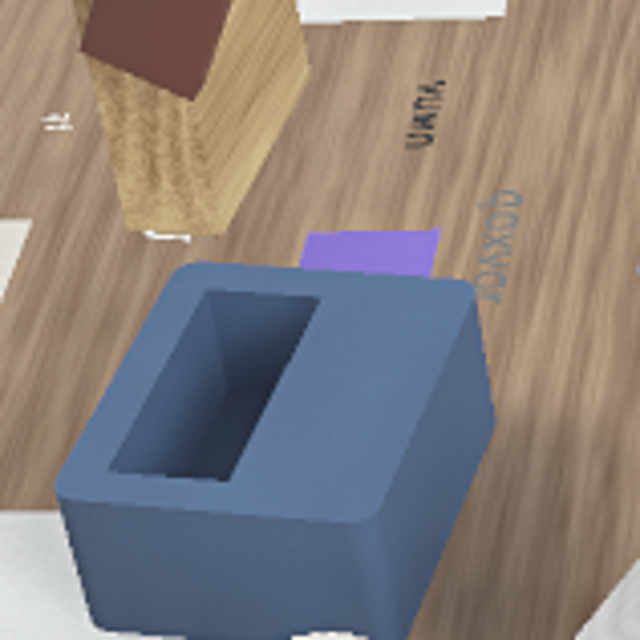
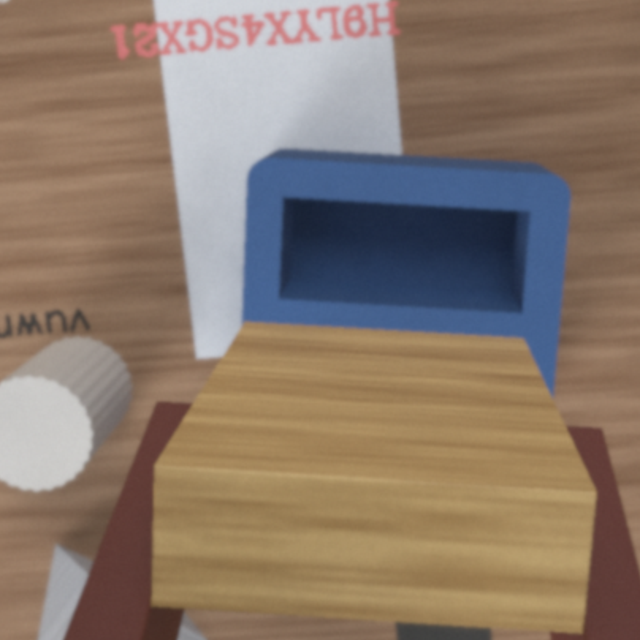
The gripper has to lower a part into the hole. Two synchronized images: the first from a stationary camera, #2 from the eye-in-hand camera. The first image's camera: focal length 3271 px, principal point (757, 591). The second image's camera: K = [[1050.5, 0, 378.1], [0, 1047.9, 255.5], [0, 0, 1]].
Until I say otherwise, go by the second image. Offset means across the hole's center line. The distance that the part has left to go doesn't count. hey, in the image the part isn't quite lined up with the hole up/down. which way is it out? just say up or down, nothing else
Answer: down
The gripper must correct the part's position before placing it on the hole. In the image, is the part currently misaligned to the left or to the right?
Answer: To the left
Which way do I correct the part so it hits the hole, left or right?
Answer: right
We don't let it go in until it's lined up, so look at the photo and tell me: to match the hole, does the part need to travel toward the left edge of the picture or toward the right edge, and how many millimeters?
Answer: Toward the right edge, 3.2 mm
